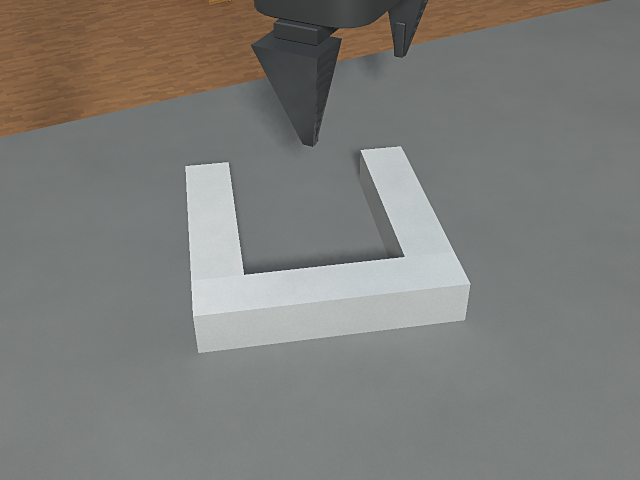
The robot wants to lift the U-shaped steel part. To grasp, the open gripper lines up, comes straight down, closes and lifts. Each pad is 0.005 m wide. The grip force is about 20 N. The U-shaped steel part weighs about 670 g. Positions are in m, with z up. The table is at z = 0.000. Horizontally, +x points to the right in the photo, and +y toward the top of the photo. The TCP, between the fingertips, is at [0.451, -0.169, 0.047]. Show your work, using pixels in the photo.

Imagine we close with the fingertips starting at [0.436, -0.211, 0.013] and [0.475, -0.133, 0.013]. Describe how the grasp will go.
Open fingertips: [325, 215] and [403, 123]
Their height above the table: 0.013 m
Way in: clear.
The fingers overlap it by 0.004 m from their tips.
They meet a corner or a slope.
That's too steep for friction to hold.
Answer: It slips out as the fingers close.
